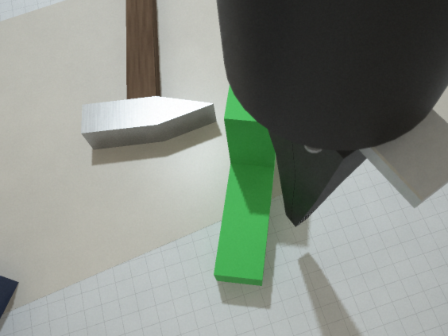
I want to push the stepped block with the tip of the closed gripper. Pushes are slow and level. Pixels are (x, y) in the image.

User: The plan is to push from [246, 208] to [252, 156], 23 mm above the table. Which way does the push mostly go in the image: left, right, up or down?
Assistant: up

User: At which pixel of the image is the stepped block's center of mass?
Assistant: [250, 175]

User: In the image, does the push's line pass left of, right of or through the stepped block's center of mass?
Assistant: Through it

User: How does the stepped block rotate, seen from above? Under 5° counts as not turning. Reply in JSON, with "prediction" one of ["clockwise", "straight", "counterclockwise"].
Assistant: {"prediction": "straight"}
